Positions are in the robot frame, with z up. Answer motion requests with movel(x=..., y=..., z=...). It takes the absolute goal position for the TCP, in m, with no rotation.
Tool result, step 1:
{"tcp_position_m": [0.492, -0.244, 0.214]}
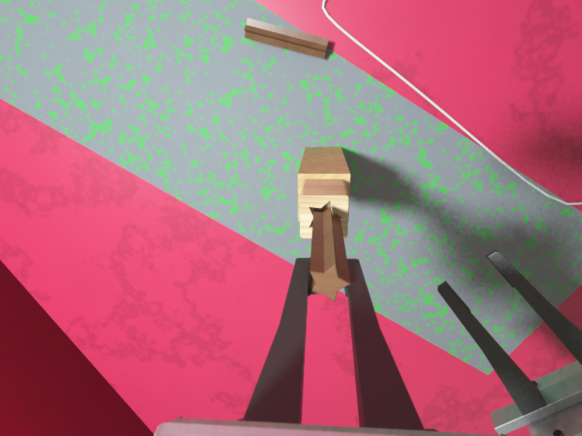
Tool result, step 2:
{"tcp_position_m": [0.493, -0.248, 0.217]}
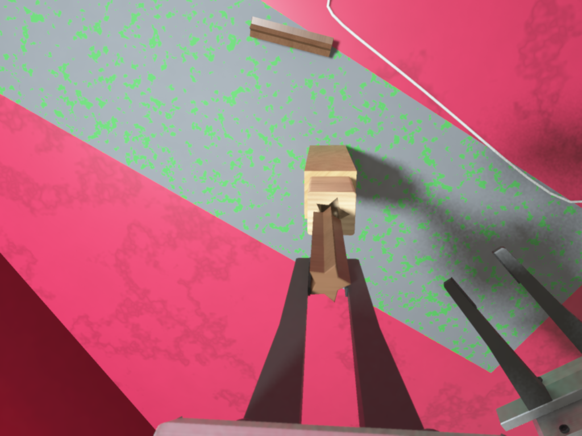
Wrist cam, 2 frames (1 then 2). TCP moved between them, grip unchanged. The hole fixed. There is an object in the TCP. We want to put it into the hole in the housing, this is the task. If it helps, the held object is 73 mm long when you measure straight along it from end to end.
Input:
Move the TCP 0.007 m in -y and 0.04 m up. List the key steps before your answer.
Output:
Now at [0.493, -0.248, 0.217]
Move by [0.000, -0.007, 0.040]
x: 0.493 + 0.000 = 0.493
y: -0.248 - 0.007 = -0.255
z: 0.217 + 0.040 = 0.257
Answer: movel(x=0.493, y=-0.255, z=0.257)
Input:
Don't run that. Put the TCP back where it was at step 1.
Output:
movel(x=0.492, y=-0.244, z=0.214)
